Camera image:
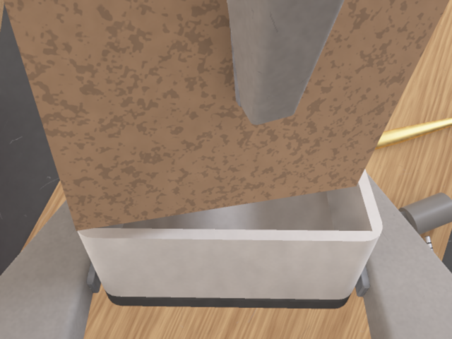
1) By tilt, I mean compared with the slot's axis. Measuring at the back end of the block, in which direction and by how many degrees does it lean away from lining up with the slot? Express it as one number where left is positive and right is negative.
-5°
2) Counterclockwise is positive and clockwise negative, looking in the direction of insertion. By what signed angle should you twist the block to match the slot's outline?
-16°
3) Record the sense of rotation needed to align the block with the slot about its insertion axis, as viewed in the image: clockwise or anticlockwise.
clockwise
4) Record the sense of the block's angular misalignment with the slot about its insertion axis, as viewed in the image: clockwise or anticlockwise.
anticlockwise
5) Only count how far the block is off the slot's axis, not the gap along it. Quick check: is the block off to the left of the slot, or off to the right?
It's off to the left.
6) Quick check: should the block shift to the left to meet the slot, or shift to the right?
It should shift to the right.
